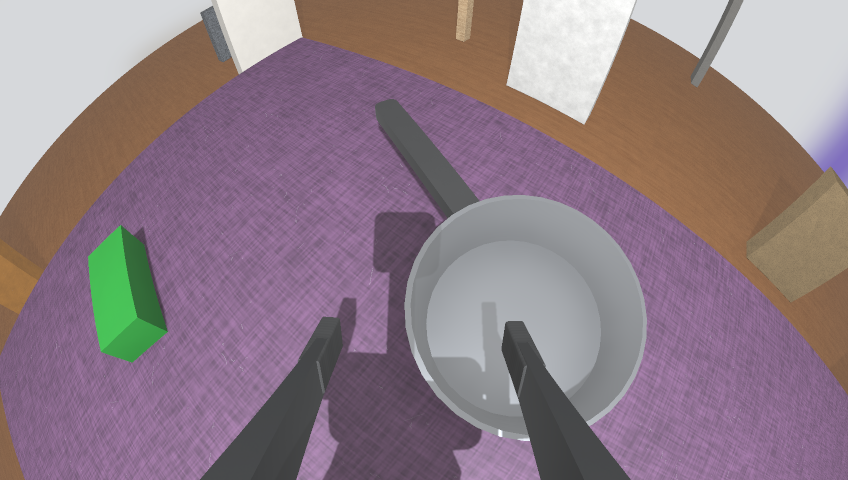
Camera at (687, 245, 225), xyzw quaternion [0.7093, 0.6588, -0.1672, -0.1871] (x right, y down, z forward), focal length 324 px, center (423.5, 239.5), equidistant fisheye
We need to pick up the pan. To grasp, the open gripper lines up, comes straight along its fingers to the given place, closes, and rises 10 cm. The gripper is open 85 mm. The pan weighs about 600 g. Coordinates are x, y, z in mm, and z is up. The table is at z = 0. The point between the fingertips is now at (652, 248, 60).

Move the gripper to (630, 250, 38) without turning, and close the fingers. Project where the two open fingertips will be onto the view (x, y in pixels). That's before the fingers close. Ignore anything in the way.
(352, 305) and (491, 308)

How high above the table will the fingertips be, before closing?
38 mm

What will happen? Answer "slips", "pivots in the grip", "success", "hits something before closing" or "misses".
pivots in the grip

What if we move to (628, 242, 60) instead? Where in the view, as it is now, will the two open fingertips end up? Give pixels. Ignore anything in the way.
(332, 289) and (485, 293)

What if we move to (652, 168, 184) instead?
(41, 219) and (217, 214)
